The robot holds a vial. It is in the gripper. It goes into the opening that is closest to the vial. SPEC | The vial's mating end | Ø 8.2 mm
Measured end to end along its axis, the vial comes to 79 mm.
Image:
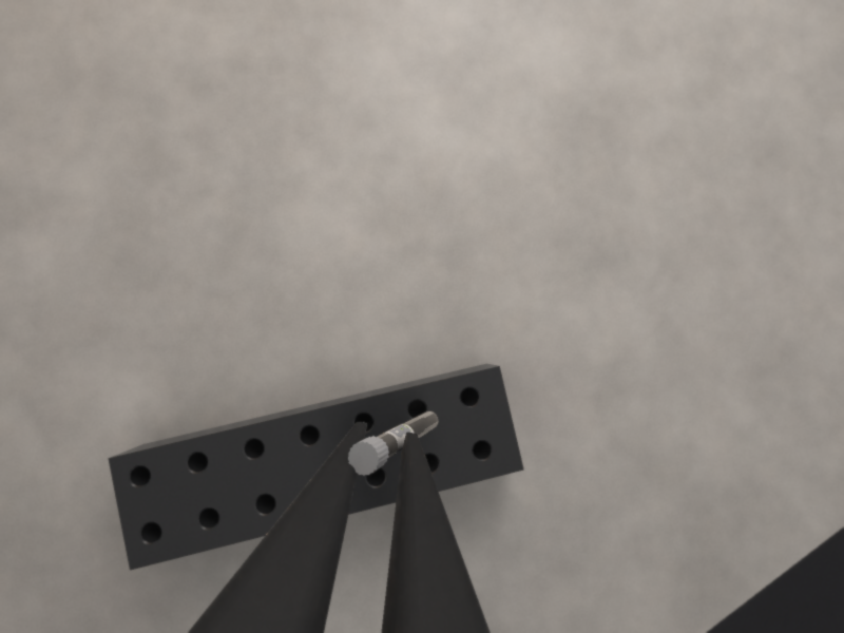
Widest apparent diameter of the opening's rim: 19 px
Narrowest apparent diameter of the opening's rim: 18 px
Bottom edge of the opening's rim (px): (417, 419)
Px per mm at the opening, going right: 1.8
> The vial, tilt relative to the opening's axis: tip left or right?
Right
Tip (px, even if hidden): (430, 420)
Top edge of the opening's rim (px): (417, 400)
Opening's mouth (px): (417, 409)
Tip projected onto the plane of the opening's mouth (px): (424, 408)
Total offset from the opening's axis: 3.8 mm
